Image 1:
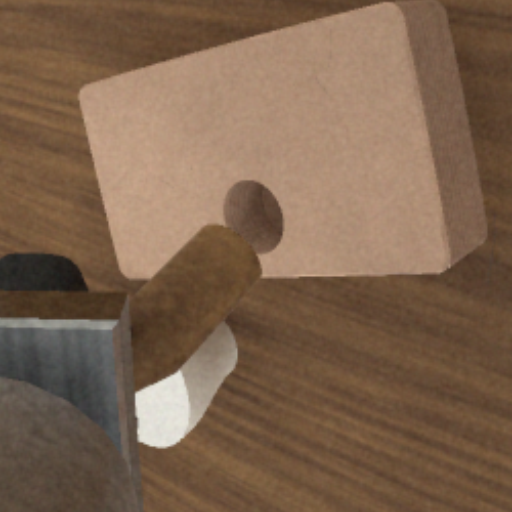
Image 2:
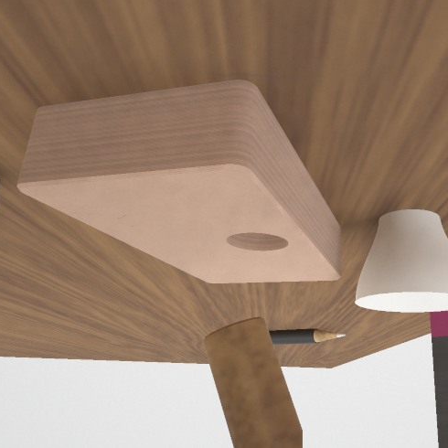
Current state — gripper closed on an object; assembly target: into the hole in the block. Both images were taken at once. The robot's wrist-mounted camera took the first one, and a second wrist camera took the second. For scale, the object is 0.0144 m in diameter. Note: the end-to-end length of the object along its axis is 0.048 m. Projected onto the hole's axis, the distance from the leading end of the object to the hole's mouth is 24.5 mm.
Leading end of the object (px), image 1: (231, 253)
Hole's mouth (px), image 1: (252, 217)
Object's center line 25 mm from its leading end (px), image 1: (144, 344)
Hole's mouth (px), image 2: (257, 242)
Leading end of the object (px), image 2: (233, 328)
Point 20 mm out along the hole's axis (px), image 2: (252, 317)
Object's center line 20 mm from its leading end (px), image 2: (262, 419)
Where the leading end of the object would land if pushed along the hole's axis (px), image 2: (241, 224)
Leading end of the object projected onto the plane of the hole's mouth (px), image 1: (307, 219)

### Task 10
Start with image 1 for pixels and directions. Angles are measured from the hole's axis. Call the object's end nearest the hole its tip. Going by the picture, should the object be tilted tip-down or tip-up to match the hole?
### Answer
tip-down

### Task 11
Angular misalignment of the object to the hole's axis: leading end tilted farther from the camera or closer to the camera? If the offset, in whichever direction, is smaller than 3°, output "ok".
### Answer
Closer

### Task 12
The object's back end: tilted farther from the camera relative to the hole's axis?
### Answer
Yes

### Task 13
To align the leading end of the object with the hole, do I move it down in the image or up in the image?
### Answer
Up

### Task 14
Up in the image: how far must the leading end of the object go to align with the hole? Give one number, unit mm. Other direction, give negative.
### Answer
+4.9

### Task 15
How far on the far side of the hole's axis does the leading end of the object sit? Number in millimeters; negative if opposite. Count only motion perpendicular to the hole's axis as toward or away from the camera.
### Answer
-14.1

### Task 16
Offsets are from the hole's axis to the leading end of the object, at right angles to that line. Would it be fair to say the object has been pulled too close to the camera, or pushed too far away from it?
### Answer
pulled

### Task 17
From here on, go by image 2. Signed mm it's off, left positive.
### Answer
4.3 mm

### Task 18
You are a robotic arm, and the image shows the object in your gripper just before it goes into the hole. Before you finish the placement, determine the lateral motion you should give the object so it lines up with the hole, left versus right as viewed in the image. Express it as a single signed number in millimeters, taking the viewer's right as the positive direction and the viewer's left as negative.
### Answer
+4.3 mm
